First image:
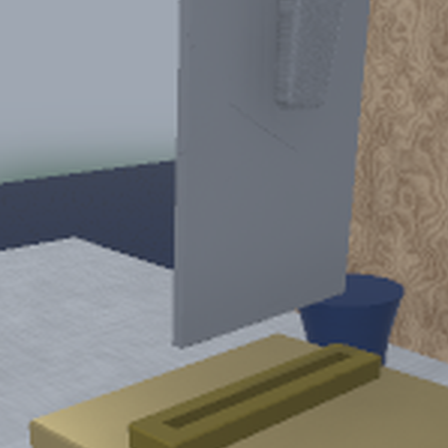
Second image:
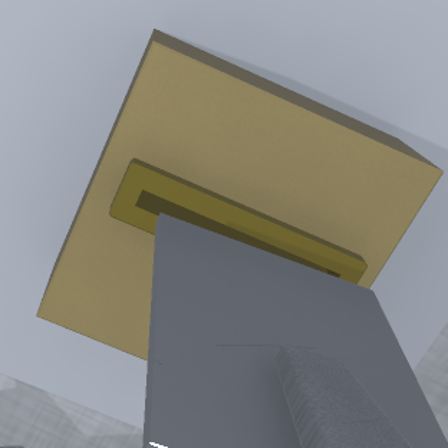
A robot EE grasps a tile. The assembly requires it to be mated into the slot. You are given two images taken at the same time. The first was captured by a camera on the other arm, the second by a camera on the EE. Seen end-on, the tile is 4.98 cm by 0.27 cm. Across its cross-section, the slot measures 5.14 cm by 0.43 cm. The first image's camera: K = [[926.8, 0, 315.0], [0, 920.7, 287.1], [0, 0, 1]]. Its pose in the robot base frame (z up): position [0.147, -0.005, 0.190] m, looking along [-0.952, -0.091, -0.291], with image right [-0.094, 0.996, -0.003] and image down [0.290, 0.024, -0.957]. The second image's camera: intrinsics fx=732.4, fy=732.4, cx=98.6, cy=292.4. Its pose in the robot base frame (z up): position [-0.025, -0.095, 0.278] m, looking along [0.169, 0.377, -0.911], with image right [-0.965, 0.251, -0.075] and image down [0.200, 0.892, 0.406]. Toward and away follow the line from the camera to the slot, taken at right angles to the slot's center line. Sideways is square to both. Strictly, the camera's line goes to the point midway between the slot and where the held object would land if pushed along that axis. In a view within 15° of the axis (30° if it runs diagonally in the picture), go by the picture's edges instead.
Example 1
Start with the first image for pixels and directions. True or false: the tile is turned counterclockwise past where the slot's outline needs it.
True
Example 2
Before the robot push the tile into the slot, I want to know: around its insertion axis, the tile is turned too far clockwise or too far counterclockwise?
Too far counterclockwise
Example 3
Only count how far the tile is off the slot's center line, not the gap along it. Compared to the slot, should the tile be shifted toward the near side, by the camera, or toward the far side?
Toward the near side, 4.4 mm.
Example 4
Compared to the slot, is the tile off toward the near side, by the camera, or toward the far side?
Toward the far side, 4.4 mm.
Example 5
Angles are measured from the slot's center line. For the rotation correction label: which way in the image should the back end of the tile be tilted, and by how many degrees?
Left, 4°
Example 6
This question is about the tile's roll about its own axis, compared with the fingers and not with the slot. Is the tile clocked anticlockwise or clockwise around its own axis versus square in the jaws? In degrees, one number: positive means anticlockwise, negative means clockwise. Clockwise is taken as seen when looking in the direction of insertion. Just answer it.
0
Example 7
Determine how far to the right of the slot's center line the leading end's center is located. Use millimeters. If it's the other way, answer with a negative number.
+0.4
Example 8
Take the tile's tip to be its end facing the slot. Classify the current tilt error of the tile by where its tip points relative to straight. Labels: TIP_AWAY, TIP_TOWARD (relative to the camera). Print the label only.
TIP_AWAY
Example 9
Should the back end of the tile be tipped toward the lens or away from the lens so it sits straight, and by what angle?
Away from the lens, 3°
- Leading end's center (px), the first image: [266, 317]
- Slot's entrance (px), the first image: [265, 386]
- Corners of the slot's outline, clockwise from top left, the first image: [161, 422], [338, 351], [353, 356], [176, 429]
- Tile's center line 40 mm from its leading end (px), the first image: [277, 127]
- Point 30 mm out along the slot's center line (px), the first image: [262, 248]
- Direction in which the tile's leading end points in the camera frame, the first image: [-0.07, 0.94, 0.33]
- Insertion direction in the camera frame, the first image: [0.00, 0.96, 0.29]
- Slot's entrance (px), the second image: [238, 240]
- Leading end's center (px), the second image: [265, 256]
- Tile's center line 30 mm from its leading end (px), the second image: [283, 329]
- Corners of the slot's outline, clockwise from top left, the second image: [142, 189], [340, 274], [331, 289], [134, 205]
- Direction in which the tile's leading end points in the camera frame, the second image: [0.09, -0.48, 0.87]
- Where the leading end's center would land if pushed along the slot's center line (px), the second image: [257, 235]
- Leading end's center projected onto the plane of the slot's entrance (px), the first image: [267, 378]
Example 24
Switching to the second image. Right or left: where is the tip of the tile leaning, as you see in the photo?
right
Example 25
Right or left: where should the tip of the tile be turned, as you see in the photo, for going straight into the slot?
left
